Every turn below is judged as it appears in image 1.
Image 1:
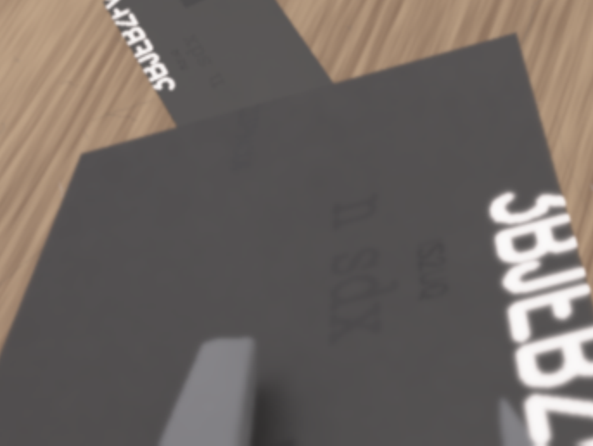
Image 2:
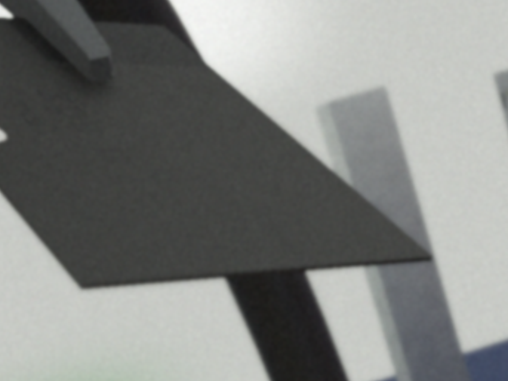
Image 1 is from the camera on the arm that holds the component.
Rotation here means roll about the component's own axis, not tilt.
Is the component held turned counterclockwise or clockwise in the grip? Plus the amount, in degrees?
15.8 degrees counterclockwise

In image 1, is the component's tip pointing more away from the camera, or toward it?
Away

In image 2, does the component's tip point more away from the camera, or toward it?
Toward
